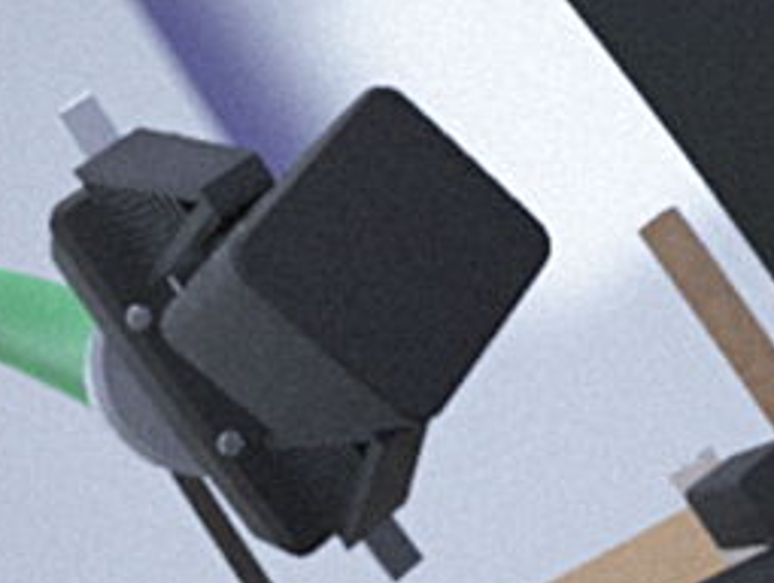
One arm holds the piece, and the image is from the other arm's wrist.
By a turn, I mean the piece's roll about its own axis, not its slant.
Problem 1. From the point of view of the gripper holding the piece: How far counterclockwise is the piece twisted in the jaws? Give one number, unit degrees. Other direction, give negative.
-14.3
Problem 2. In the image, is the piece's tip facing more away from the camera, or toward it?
Toward
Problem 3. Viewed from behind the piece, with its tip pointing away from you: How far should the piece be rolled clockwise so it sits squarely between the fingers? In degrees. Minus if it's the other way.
-14.3
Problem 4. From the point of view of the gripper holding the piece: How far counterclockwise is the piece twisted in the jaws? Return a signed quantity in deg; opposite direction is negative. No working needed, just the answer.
-14.3
